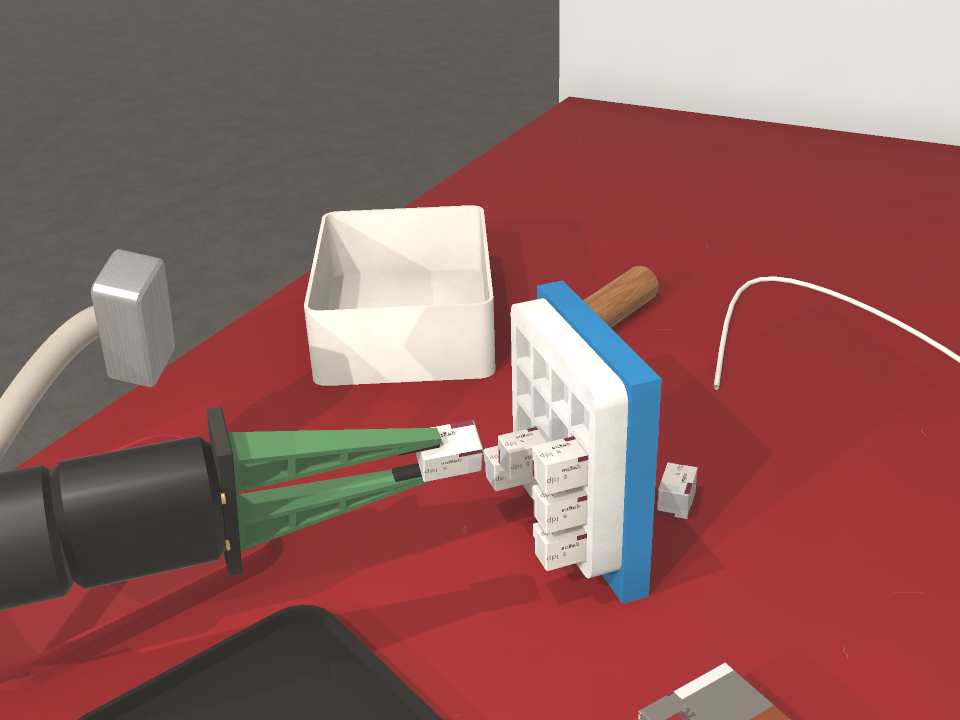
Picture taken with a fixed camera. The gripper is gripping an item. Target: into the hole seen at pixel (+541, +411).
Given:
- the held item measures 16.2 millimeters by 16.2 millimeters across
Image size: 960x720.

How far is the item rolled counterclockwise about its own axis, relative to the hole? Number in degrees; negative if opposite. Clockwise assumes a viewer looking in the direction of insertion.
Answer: -19.7
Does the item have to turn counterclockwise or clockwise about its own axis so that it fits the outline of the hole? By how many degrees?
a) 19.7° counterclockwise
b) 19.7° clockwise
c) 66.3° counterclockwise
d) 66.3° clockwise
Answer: a
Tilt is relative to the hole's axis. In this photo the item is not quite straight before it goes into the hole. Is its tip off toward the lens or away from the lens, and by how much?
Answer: Toward the lens, 5.1°
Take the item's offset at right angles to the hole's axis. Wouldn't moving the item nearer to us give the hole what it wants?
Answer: No
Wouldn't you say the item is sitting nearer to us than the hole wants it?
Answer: Yes
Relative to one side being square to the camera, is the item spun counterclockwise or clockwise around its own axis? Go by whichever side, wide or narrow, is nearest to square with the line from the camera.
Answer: counterclockwise
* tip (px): (477, 445)
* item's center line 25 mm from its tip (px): (422, 455)
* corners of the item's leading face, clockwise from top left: (474, 421), (482, 448), (481, 468), (472, 441)
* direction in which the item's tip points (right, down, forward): [0.97, -0.17, 0.20]
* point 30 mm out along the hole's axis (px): (483, 424)
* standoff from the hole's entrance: 47 mm
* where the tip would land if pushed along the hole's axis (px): (575, 422)
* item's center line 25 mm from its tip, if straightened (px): (423, 458)
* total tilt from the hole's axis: 5.7°
